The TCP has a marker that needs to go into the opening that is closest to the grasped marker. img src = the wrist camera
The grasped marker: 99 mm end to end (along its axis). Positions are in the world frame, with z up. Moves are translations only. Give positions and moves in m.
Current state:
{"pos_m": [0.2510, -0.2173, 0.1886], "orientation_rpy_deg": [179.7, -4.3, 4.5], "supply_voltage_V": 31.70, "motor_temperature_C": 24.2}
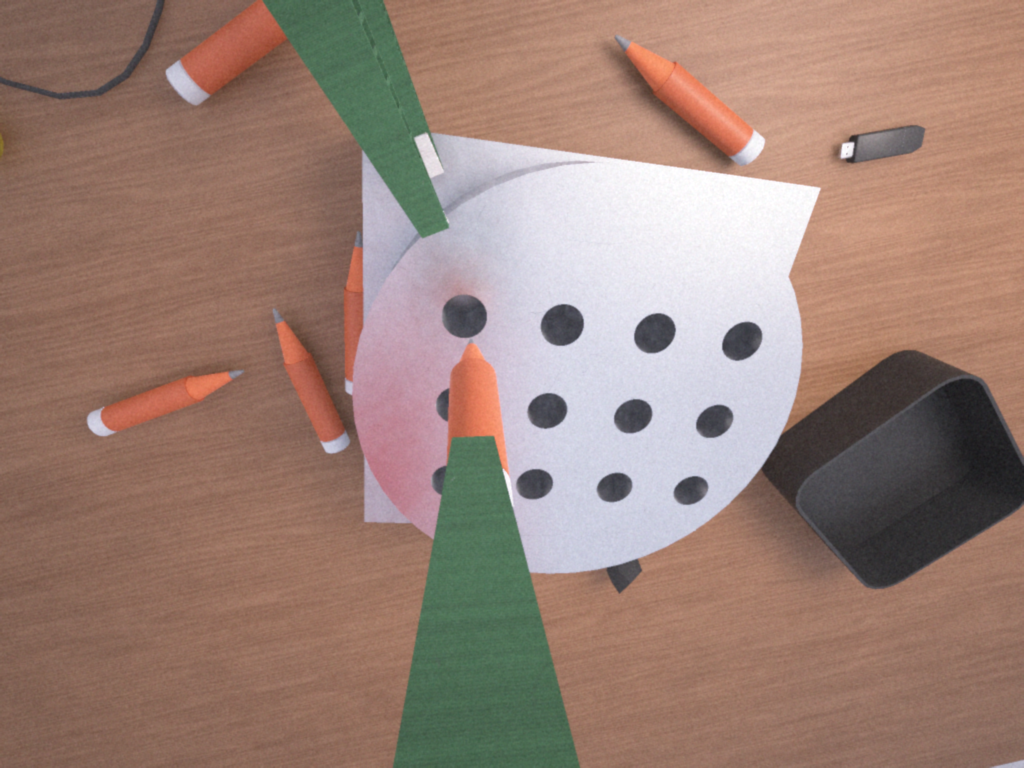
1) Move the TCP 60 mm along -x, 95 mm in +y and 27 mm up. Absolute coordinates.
[0.1910, -0.1223, 0.2156]
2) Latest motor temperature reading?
24.2 C
